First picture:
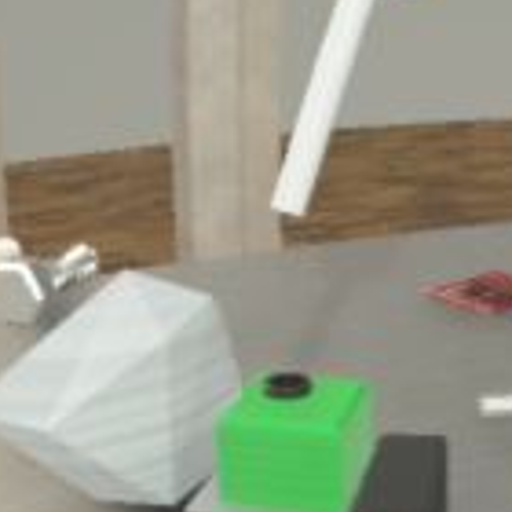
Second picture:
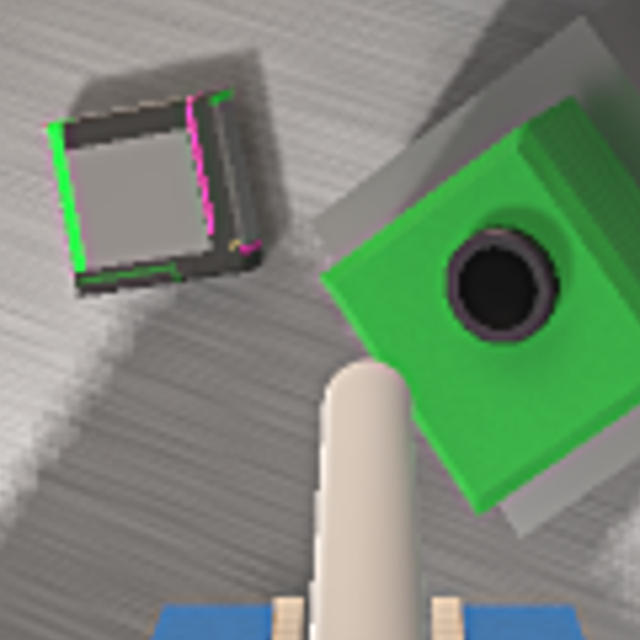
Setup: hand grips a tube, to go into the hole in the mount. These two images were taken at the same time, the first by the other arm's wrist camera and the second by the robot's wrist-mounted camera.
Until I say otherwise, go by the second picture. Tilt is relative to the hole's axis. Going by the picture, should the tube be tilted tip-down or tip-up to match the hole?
tip-down
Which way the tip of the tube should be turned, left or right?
It should be turned to the right.
